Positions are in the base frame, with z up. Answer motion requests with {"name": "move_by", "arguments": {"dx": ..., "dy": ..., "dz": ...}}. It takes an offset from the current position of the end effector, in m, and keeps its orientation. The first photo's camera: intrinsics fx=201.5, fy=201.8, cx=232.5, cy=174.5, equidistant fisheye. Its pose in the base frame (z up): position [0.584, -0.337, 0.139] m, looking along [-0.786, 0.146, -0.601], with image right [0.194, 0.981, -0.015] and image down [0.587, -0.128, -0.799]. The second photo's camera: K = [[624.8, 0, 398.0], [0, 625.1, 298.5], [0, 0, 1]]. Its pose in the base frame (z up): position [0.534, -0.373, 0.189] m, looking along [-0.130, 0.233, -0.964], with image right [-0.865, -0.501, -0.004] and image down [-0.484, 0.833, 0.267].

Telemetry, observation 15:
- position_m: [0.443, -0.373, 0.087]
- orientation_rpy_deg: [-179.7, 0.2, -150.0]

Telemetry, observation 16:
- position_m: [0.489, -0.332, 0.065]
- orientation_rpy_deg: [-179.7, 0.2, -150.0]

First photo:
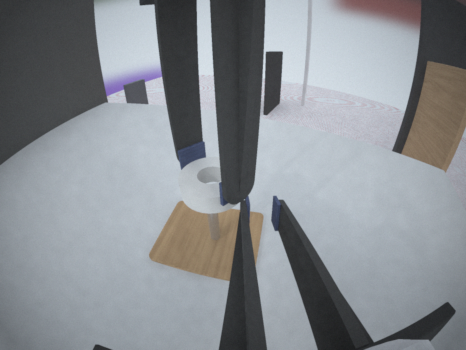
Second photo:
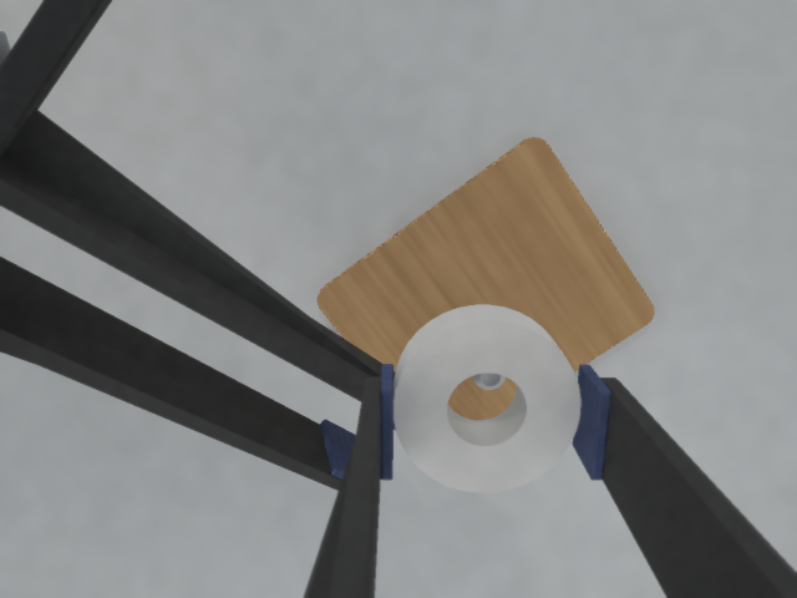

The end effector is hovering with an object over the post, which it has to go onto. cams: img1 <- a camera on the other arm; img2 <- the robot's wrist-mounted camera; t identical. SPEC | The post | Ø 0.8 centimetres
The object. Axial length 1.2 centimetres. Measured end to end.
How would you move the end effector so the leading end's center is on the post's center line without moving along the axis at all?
{"name": "move_by", "arguments": {"dx": -0.003, "dy": -0.002, "dz": 0.000}}
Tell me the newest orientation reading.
[-179.7, 0.2, -150.0]
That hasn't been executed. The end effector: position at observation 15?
[0.443, -0.373, 0.087]
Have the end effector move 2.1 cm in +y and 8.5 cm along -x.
{"name": "move_by", "arguments": {"dx": -0.085, "dy": 0.021, "dz": 0.000}}
